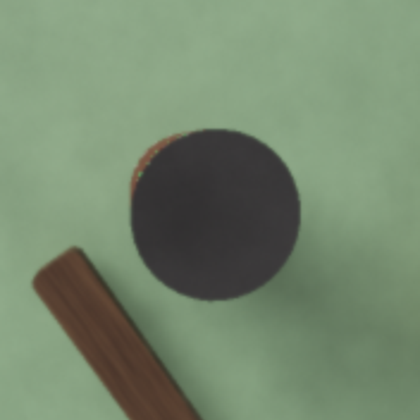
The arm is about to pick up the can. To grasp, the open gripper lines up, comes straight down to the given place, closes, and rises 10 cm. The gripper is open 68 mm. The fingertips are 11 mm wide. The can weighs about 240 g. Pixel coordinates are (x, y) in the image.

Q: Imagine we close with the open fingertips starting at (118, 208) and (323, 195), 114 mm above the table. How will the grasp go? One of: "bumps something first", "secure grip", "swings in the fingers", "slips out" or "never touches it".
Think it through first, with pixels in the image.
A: Way in: clear.
The fingers overlap it by 20 mm from their tips.
Width at the pads: 52 mm
Once gripped, the pads press on it head-on.
Weight: about 240 g
Center of mass: (197, 201), 3 mm horizontally from the middle of where it's gripped
The pads can hold that.
Answer: secure grip
